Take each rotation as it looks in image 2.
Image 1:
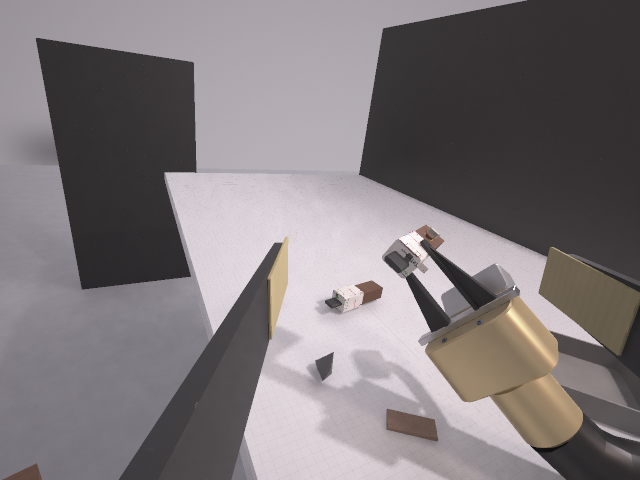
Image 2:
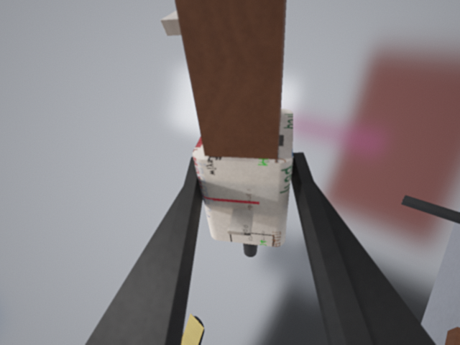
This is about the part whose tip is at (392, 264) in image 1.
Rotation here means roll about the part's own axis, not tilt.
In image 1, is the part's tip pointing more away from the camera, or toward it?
Toward

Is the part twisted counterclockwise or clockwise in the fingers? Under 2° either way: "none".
Clockwise

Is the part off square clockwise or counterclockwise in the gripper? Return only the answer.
Clockwise
